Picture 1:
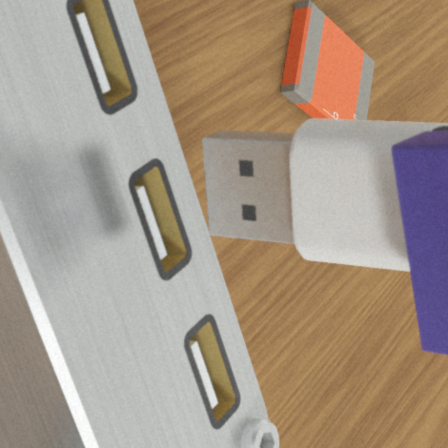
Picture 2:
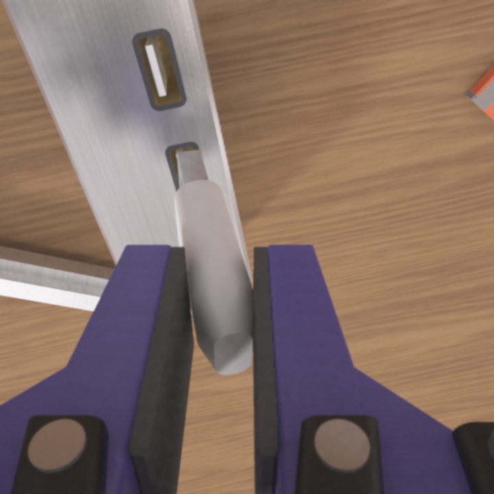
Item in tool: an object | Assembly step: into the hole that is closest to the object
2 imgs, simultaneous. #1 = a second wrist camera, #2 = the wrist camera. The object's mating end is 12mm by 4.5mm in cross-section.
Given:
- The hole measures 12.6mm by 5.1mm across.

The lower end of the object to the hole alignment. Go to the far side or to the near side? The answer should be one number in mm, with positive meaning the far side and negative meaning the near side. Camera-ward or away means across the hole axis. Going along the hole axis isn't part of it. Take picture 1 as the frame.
1
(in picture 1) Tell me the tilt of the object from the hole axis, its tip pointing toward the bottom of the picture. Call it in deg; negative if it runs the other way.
-7
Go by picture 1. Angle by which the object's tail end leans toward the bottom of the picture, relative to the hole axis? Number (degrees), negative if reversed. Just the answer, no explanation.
7
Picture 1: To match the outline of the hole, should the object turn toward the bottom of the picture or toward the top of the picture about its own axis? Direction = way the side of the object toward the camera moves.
down
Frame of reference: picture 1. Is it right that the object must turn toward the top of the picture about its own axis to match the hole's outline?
no
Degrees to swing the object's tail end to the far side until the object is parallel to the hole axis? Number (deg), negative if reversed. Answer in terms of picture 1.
-8
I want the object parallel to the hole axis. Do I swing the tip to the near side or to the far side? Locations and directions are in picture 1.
far side
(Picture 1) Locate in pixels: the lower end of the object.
[213, 182]
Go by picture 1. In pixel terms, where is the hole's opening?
[161, 219]
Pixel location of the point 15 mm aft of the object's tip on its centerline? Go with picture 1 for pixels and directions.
[330, 191]
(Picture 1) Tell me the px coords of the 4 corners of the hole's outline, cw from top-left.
[133, 182], [157, 165], [187, 254], [164, 273]
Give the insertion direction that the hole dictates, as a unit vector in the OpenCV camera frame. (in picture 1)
[-0.79, 0.05, 0.61]
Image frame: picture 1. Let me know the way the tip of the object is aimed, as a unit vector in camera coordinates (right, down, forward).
[-0.87, -0.07, 0.49]
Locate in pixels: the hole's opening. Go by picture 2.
[188, 174]
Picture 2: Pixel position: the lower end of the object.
[190, 176]
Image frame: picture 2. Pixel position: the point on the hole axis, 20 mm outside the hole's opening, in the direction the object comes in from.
[190, 224]
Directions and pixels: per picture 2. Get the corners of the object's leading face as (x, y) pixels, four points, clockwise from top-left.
[176, 151], [200, 149], [202, 198], [181, 201]
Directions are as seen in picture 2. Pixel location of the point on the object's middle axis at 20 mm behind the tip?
[206, 244]
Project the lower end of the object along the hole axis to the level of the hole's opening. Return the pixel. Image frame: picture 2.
[189, 157]
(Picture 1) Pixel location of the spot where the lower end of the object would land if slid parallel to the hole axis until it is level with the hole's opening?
[156, 186]
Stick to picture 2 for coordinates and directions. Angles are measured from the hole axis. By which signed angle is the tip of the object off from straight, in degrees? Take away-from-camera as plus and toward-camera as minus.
-9°
